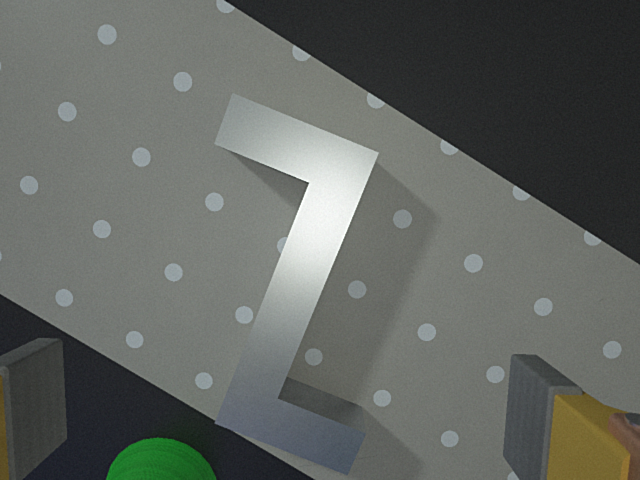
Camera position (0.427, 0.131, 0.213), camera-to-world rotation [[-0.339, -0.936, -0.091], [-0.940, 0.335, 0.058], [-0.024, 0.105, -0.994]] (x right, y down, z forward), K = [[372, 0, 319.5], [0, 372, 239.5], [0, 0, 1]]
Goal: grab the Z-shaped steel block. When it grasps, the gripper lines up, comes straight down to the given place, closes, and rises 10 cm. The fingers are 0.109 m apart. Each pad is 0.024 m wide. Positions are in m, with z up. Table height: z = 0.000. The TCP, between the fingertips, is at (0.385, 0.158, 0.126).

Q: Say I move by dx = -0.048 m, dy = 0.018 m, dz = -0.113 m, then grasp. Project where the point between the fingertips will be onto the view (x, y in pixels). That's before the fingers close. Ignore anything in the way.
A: (307, 378)

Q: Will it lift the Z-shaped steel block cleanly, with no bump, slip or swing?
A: No

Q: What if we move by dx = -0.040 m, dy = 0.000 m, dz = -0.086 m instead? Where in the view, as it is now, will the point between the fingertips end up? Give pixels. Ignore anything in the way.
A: (333, 378)

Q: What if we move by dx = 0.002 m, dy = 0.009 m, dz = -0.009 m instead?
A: (254, 381)
